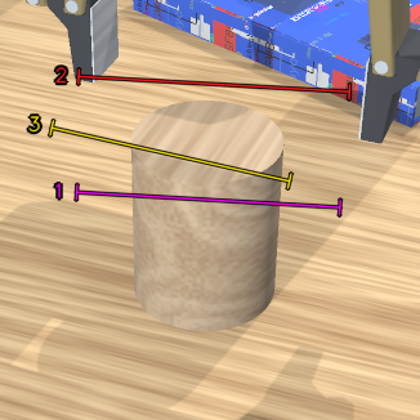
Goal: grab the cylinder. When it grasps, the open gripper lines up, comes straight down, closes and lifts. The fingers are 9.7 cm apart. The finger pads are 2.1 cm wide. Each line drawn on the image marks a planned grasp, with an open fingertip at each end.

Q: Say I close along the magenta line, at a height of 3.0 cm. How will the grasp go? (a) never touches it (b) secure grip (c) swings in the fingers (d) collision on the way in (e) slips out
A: b
